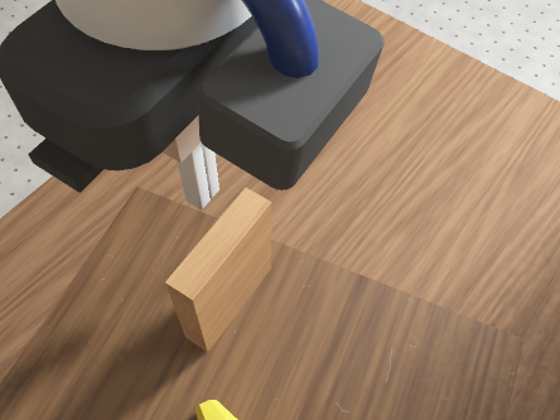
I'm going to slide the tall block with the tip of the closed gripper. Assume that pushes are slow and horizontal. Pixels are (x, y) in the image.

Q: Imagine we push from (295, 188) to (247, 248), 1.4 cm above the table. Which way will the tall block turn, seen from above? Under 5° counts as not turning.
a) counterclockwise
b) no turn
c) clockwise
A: b
